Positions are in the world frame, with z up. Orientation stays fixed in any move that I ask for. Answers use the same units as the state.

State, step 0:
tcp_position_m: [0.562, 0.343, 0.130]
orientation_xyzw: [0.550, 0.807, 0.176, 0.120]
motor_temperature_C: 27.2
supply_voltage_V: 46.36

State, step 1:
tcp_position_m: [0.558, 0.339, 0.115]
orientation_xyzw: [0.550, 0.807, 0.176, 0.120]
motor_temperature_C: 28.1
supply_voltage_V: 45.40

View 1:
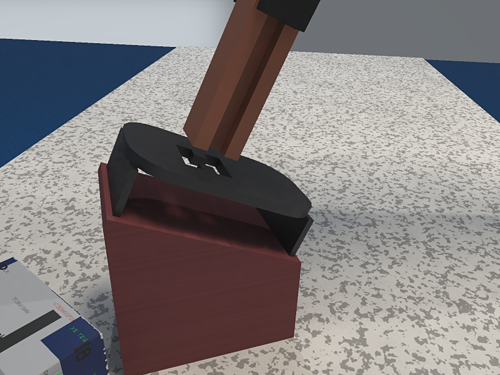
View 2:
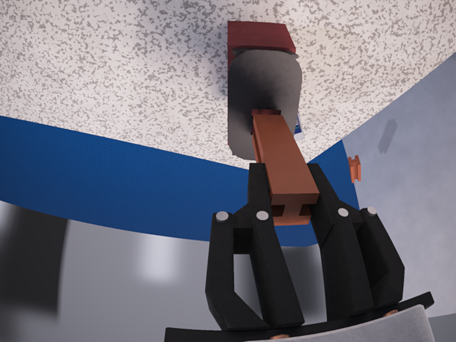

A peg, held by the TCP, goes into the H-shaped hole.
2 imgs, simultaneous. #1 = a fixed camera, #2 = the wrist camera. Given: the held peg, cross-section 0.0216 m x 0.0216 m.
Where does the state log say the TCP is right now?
[0.558, 0.339, 0.115]
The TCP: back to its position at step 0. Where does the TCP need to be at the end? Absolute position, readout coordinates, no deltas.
[0.562, 0.343, 0.130]
